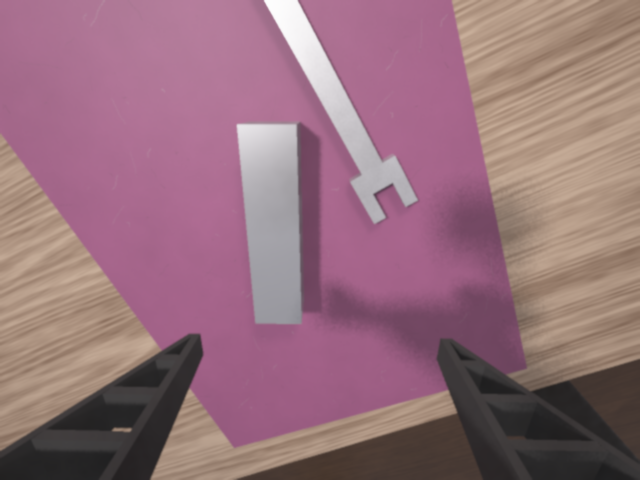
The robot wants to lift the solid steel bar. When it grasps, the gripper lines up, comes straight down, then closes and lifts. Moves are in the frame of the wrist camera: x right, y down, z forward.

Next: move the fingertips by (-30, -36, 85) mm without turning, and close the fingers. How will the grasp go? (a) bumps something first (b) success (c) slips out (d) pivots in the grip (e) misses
b

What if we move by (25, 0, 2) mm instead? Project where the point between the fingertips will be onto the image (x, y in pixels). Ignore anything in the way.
(387, 344)

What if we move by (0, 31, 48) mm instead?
(320, 376)
